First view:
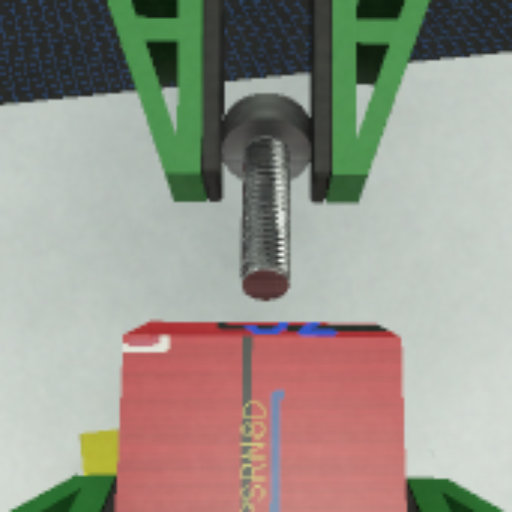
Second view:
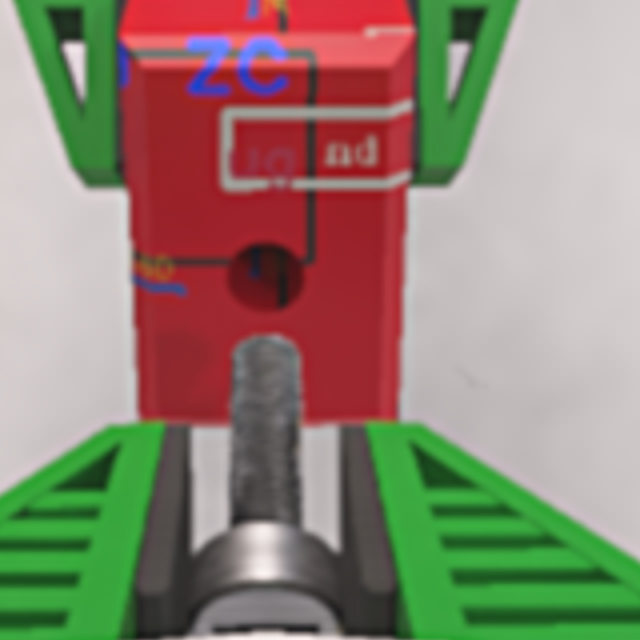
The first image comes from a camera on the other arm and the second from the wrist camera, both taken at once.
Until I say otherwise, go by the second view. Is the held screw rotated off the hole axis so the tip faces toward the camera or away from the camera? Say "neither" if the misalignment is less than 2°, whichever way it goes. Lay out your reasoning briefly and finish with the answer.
If it were straight, the held screw would be seen about 29° from end-on
It's seen about 47° from end-on
Its rear end leans 47 - 29 = 18° away from the camera, so its tip points toward the camera
Answer: toward
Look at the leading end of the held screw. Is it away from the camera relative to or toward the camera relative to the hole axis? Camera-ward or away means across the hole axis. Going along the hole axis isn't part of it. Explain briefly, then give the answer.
The second view: tip at (265, 357), hole at (265, 277)
The first view: tip at (265, 285), hole at (264, 387)
Let g be the gap along the axis, d the offset away from the second view's camera, and s the offset to the right in the second view
s ≈ 0.0 mm
In the second view it looks 6.8 mm out along the axis: 0.43 g + 0.9 d = 6.8
In the first view it looks 11.8 mm out along the axis: 0.95 g - 0.3 d = 11.8
Solving: g = 12.9 mm, d = 1.4 mm
Answer: away
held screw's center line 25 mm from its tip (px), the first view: (266, 136)
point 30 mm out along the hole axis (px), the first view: (266, 146)
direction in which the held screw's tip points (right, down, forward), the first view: [-0.01, 0.81, -0.58]
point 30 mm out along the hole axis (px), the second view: (266, 451)
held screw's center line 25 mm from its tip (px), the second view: (266, 604)
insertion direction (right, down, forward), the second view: [-0.02, -0.43, 0.90]
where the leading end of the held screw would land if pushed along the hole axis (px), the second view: (265, 291)
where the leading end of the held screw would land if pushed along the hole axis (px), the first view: (264, 391)
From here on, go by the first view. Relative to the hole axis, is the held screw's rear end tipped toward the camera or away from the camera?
away
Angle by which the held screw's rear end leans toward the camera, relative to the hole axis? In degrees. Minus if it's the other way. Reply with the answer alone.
-18
